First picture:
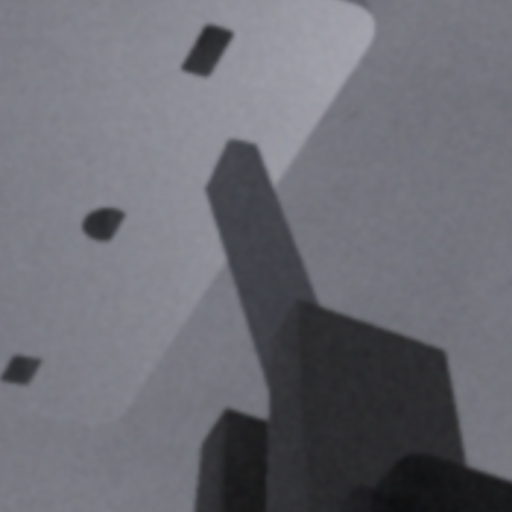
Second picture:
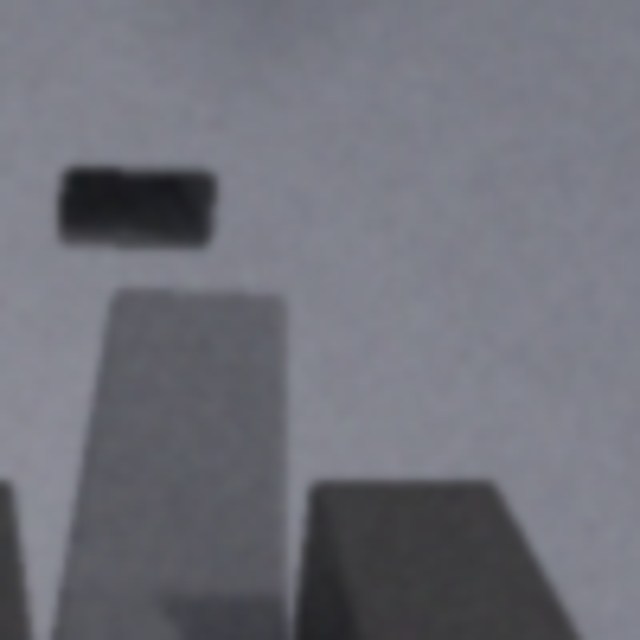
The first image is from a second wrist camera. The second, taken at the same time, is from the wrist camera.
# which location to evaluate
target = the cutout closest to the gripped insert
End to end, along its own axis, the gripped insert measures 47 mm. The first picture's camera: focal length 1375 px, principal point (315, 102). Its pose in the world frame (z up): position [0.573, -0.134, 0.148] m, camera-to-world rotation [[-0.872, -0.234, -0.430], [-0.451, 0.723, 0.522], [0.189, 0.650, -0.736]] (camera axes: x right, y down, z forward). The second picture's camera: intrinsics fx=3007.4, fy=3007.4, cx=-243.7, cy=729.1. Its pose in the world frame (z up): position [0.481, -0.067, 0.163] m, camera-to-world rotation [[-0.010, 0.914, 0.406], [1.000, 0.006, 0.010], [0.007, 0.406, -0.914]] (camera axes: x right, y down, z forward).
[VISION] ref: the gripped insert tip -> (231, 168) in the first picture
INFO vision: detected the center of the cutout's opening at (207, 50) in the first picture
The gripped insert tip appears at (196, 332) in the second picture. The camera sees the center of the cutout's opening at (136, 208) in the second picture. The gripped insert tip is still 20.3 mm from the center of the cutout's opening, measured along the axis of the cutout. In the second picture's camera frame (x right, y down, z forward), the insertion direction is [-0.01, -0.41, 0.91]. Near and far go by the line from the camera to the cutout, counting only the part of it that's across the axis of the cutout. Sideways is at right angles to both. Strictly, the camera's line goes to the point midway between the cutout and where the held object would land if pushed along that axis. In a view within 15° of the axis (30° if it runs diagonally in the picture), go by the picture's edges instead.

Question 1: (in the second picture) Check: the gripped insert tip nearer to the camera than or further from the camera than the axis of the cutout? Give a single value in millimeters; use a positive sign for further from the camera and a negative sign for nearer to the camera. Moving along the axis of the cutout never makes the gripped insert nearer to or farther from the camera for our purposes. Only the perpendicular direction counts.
0.1
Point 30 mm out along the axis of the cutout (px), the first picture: (245, 233)
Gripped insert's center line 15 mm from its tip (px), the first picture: (261, 253)
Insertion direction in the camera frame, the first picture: [-0.19, -0.65, 0.74]
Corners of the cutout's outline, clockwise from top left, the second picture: (61, 166), (219, 171), (211, 250), (55, 246)
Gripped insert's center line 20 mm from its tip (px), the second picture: (182, 498)
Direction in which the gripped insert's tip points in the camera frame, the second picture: [0.16, -0.41, 0.90]
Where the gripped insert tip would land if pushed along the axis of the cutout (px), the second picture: (136, 211)
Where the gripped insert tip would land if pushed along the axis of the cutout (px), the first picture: (206, 50)
